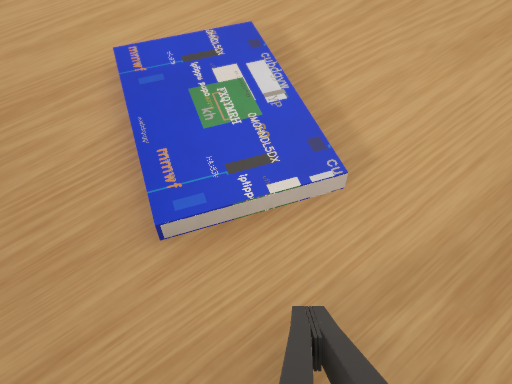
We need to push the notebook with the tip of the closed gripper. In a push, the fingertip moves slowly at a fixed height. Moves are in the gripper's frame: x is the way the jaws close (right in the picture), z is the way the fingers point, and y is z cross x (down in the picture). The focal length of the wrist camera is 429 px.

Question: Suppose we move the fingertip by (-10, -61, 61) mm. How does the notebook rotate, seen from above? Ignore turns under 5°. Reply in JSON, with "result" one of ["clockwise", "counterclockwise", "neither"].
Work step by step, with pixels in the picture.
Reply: The push goes from (308, 320) to (273, 151).
In the picture, it goes mostly up.
The center of mass is at (214, 109).
The push's line passes right of the center of mass.
Pushing up, right of the center of mass, turns it counterclockwise.
Answer: {"result": "counterclockwise"}

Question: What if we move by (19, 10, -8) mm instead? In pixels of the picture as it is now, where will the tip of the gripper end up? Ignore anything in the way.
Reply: (364, 356)
